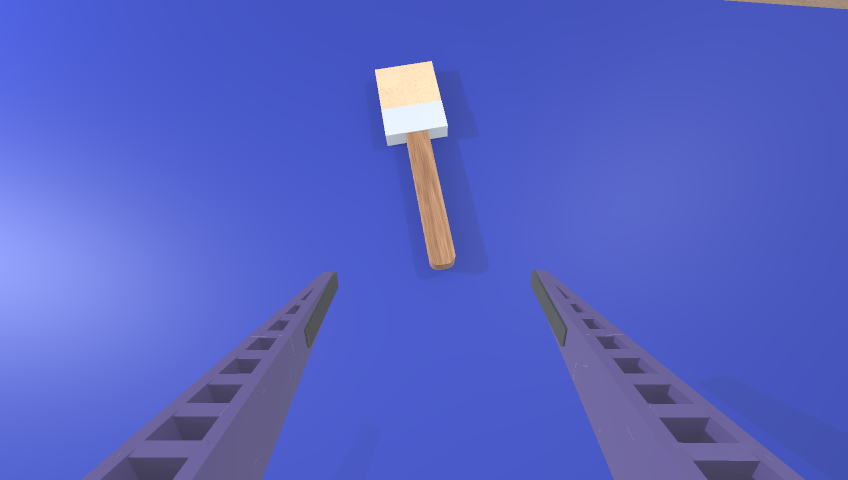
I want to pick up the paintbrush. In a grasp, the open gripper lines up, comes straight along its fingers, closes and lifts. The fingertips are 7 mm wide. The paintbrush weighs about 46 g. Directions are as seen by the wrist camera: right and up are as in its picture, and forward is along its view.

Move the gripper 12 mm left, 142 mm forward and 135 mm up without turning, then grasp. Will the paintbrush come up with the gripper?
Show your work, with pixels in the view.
Open fingertips: [365, 97] and [463, 95]
Their height above the table: 11 mm
Way in: clear.
The fingers overlap it by 7 mm from their tips.
Width at the pads: 50 mm
Once gripped, the pads press on it about 10° from head-on.
Weight: about 46 g
Center of mass: [417, 136]
The pads can hold that.
Answer: Yes.
